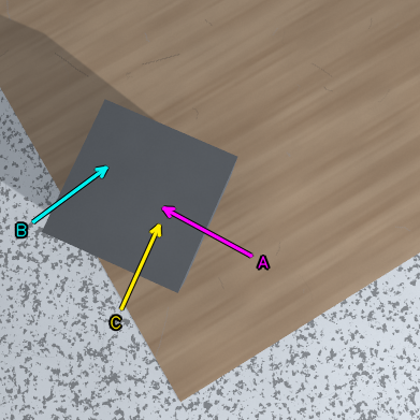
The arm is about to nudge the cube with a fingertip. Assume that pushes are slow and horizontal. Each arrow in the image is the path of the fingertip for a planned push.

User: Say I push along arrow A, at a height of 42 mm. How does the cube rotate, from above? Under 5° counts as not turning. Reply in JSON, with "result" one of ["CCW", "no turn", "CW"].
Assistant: {"result": "no turn"}
